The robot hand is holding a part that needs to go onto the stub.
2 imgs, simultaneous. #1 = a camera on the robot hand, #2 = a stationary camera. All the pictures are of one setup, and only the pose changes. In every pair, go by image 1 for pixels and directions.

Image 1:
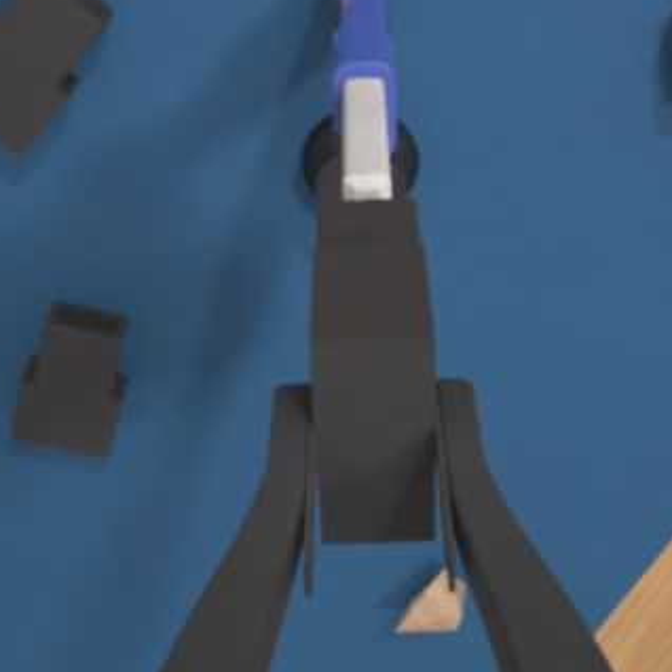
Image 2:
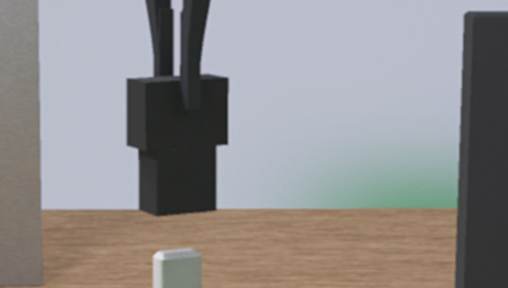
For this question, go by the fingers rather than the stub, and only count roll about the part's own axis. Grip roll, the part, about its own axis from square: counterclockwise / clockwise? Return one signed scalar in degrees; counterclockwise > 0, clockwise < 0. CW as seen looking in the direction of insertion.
0
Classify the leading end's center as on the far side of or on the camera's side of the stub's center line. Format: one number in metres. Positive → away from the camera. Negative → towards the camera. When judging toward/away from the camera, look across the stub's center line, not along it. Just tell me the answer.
0.000
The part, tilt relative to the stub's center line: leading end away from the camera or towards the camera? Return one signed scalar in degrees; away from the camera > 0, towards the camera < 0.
0
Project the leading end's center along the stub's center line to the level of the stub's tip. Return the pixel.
(368, 223)
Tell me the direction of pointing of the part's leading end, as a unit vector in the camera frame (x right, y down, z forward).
[-0.02, -0.51, 0.86]

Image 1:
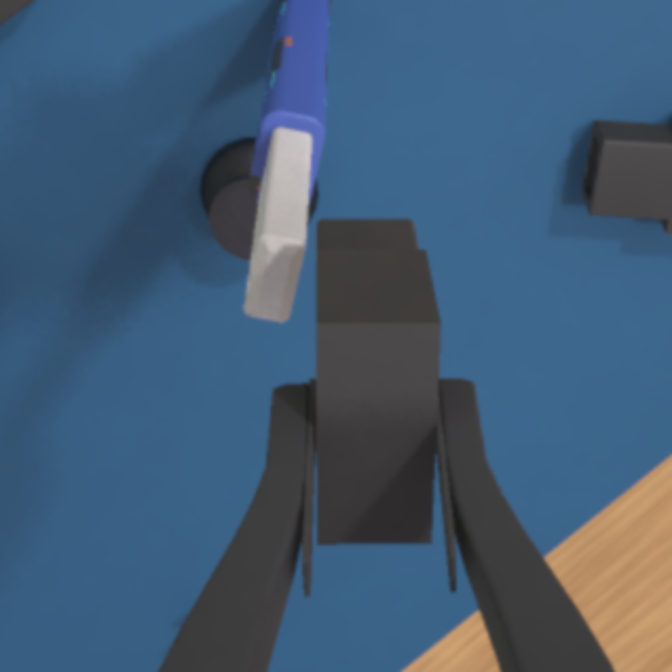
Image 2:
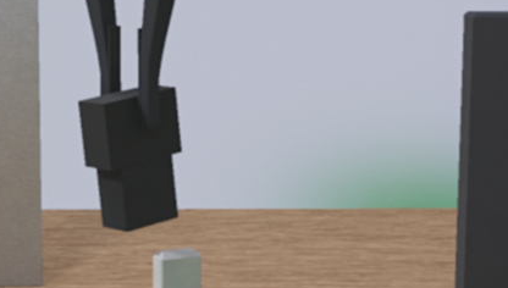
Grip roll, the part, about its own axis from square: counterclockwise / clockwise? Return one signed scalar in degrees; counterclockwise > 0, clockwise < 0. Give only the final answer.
-3
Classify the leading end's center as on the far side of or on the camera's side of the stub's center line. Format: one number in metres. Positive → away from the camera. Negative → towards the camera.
-0.005
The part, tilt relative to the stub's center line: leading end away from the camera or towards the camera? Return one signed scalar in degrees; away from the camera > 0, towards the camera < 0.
6
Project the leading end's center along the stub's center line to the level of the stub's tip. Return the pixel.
(364, 261)
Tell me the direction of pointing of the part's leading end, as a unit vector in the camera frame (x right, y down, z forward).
[-0.04, -0.41, 0.91]

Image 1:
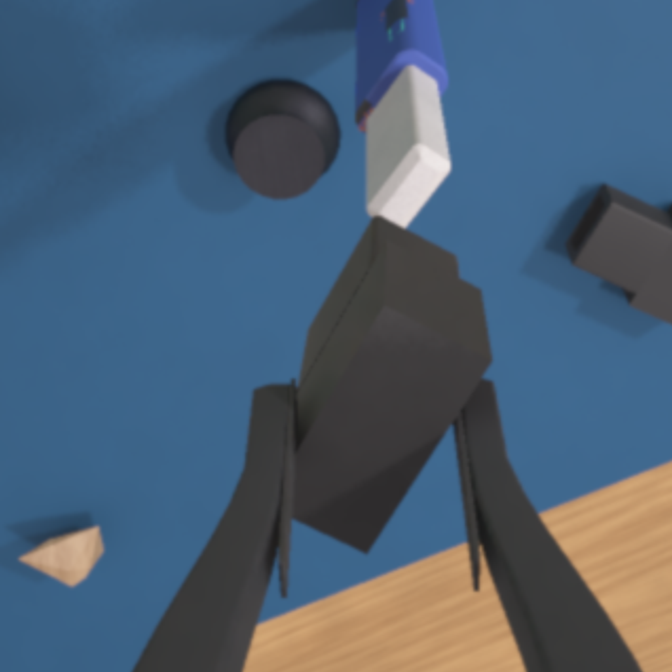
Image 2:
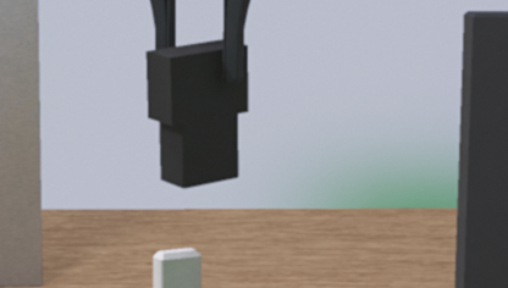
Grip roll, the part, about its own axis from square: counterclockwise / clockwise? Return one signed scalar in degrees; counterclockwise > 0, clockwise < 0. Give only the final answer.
-30
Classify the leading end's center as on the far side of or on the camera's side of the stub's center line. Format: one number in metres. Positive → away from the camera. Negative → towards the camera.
0.007
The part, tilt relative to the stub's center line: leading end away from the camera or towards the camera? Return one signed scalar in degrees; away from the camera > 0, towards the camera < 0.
6
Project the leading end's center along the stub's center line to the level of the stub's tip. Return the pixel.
(379, 229)
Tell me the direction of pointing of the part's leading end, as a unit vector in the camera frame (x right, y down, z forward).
[0.02, -0.38, 0.93]
